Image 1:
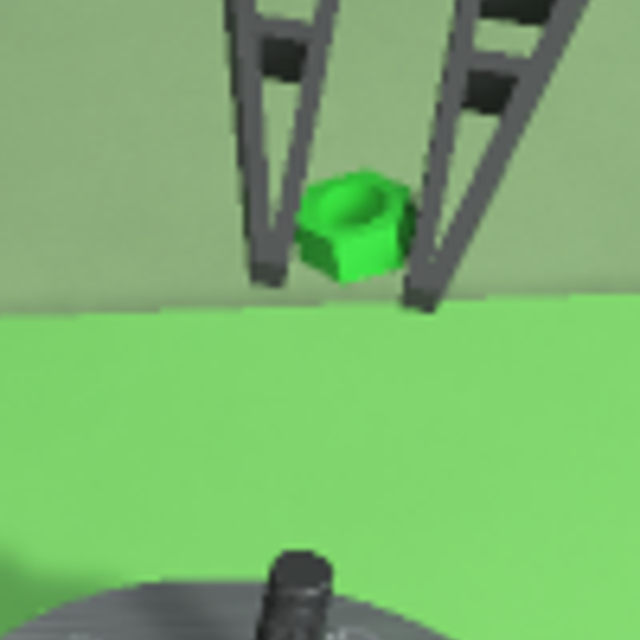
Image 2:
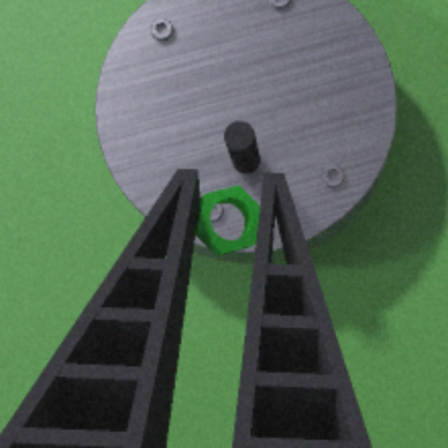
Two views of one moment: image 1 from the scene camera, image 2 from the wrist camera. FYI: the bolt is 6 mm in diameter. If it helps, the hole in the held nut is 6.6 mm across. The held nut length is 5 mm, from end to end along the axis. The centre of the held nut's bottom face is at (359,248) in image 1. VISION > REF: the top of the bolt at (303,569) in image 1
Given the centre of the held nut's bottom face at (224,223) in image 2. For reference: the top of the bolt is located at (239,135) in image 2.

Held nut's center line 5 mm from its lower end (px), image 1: (352,206)
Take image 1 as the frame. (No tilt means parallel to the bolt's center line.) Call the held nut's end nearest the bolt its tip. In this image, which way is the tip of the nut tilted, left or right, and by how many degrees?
Right, 17 degrees
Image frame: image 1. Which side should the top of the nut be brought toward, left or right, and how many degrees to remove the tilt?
Right, 17°
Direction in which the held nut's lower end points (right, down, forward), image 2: [-0.31, 0.17, 0.94]
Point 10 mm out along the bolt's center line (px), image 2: (234,120)
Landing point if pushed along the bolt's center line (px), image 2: (235,244)
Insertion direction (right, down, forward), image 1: [0.02, 0.71, 0.70]
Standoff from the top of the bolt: 22 mm
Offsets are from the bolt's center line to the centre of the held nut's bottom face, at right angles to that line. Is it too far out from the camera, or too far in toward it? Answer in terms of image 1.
Too far out from the camera, 21 mm.
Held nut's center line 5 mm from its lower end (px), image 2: (231,218)
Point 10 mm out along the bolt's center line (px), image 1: (320,490)
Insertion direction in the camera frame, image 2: [-0.02, 0.20, 0.98]
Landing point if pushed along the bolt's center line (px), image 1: (322,422)
